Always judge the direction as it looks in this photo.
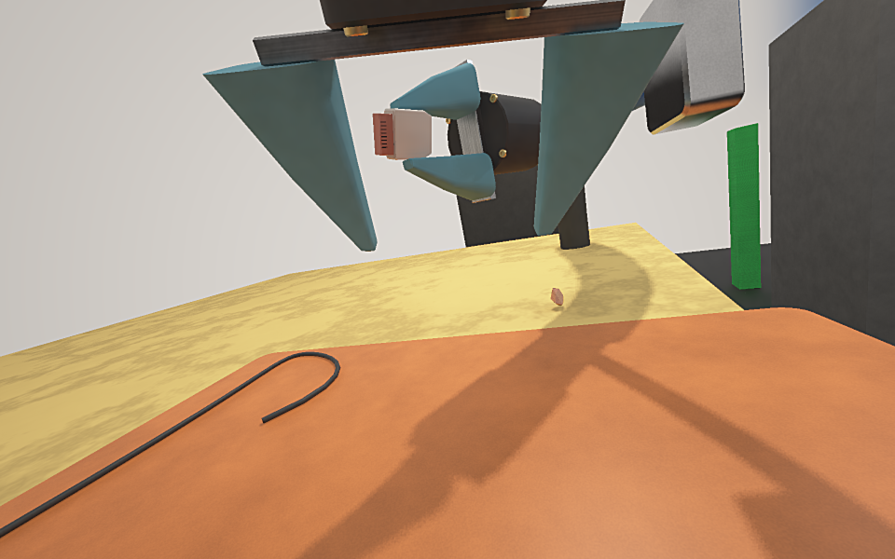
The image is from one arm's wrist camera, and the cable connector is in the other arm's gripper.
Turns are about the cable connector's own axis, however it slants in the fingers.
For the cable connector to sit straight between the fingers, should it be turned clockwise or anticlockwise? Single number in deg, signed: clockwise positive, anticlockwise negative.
-18
